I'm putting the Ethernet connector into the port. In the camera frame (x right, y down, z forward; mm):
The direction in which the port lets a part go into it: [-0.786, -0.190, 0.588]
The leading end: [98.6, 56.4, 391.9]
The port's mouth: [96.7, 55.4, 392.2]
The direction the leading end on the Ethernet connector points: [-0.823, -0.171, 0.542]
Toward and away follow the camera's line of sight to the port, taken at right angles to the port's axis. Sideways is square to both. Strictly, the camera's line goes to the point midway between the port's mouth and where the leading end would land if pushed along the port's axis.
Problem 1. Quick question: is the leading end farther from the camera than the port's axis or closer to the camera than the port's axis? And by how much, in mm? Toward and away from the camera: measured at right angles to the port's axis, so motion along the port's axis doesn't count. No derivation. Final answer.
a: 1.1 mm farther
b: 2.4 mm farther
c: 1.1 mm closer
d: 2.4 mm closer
a

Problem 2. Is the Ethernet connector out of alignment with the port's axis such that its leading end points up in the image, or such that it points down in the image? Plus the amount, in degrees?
Down, 2 degrees

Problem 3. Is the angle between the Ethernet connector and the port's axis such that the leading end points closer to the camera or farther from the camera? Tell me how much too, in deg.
Closer, 3 degrees
